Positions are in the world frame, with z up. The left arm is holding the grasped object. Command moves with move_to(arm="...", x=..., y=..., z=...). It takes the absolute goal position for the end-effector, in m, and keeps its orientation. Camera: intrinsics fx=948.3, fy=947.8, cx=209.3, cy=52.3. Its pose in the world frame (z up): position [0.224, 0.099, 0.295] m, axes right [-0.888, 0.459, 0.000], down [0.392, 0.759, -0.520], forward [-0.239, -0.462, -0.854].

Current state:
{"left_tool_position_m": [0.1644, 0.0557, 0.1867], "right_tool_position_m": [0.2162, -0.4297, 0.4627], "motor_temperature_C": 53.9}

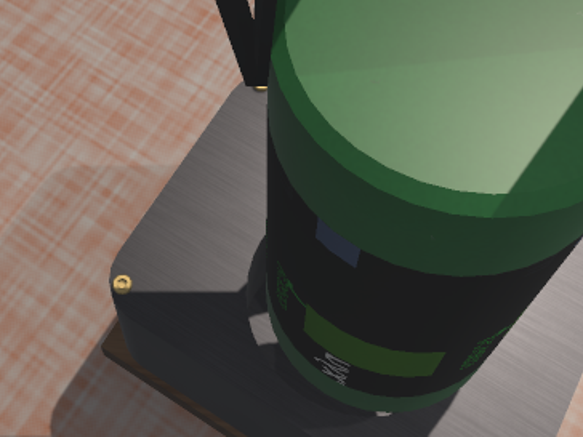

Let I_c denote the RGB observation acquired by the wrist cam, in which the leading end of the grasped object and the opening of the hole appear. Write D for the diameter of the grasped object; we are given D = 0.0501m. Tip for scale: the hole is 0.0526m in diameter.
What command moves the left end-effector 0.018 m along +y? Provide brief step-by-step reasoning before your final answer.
Now at [0.1644, 0.0557, 0.1867]
Move by [0.0000, 0.0180, 0.0000]
x: 0.1644 + 0.0000 = 0.1644
y: 0.0557 + 0.0180 = 0.0737
z: 0.1867 + 0.0000 = 0.1867
Answer: move_to(arm="left", x=0.1644, y=0.0737, z=0.1867)
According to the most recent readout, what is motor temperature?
53.9 C
